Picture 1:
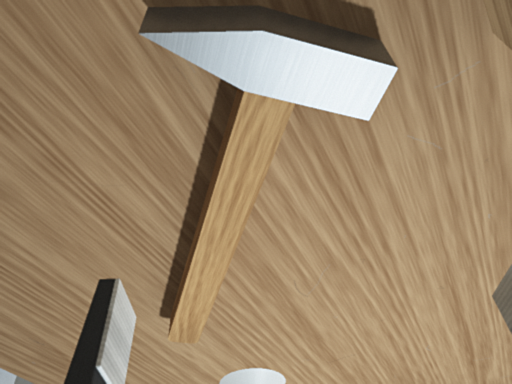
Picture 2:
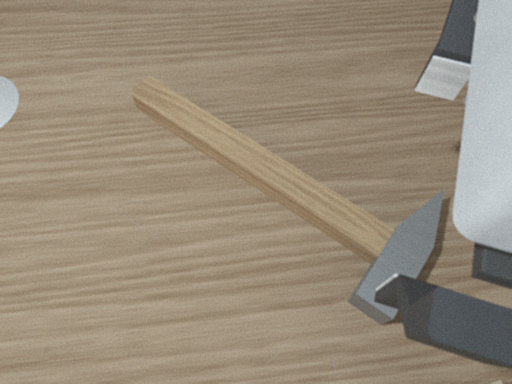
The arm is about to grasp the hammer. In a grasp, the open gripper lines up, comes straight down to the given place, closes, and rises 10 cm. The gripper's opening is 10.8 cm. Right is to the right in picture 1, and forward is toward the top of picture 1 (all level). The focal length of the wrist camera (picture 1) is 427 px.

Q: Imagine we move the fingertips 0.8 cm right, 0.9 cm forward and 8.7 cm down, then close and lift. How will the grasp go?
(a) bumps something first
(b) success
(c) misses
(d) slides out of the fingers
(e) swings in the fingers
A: d

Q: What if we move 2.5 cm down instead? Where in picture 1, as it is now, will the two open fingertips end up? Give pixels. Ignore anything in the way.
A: (141, 232) and (468, 214)

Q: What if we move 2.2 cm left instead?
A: (51, 301) and (429, 279)

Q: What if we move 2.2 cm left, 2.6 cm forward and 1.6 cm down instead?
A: (38, 198) and (436, 175)

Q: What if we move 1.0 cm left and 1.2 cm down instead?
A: (102, 265) and (453, 245)
